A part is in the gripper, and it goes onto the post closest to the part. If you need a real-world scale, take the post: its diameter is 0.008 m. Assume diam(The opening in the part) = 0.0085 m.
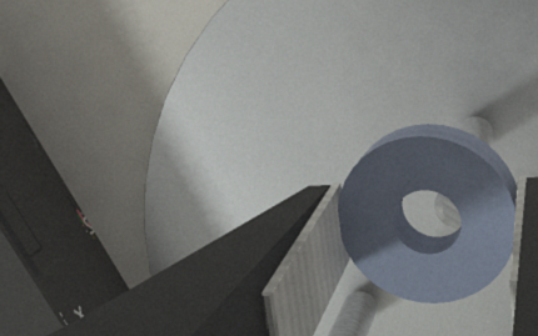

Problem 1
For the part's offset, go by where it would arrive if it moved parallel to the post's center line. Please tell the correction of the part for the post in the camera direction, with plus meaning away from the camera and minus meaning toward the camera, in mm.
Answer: +12.1 mm
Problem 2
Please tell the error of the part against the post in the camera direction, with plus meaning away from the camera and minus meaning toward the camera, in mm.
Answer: -12.1 mm
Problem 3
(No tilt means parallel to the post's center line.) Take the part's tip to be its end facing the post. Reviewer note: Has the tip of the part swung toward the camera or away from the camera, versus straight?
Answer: The tip has swung 5° toward the camera.
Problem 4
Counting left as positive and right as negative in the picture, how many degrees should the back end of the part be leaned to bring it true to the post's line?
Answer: -3°
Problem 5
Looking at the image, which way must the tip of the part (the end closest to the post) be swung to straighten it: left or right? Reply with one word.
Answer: left
